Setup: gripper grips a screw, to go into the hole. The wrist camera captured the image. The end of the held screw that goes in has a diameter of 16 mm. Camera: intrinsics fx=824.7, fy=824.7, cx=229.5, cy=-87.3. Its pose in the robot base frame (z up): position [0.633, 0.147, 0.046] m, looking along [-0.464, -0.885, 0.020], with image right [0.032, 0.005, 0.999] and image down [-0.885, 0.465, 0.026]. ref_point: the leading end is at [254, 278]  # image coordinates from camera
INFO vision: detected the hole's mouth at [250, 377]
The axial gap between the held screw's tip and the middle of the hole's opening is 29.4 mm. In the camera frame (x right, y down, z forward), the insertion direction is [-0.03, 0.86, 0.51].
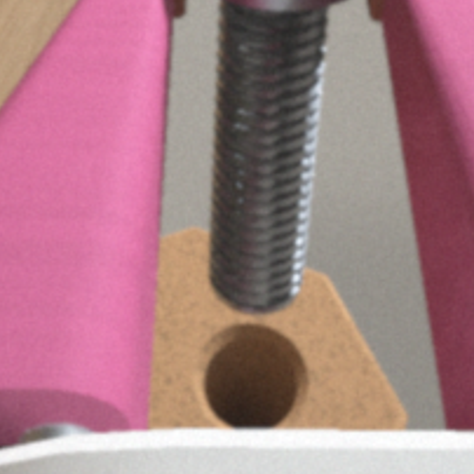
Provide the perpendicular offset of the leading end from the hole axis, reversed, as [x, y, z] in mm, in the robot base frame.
[0.0, -0.5, 0.7]
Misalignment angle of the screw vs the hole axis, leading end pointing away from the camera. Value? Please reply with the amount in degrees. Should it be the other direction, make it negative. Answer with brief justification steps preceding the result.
If it were straight, the screw would be seen about 35° from end-on
It's seen about 44° from end-on
Its rear end leans 44 - 35 = 9° away from the camera, so its leading end points toward the camera
Answer: -9
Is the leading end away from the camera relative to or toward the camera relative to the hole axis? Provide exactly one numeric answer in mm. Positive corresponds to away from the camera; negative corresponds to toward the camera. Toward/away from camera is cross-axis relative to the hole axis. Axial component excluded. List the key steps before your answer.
Leading end at [254, 278], hole at [250, 377]
Gap along the axis ≈ 29.4 mm
Pushed straight in, it lands at [247, 380]
Its miss has a component of 3.1 px toward the camera
Scale that way ≈ 5.42 px/mm
Offset = 3.1 / 5.42 = 0.6 mm
Answer: -0.6
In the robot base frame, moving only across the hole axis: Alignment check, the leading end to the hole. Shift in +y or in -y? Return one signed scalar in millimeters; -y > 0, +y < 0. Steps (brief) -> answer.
Move right ≈ 0.6 mm, along [-0.01, 0.10, 0.99]
Move away from the camera ≈ 0.6 mm, along [0.05, -0.99, 0.10]
y: 0.6 × 0.1 + 0.6 × -0.99 = -0.5 mm
Answer: 0.5
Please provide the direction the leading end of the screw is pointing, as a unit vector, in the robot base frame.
[-1.00, 0.09, -0.01]
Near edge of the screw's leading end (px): [251, 315]
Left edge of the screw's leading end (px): [211, 274]
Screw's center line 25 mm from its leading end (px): [263, 155]
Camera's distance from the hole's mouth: 17.4 cm
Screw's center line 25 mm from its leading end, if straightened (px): [262, 173]
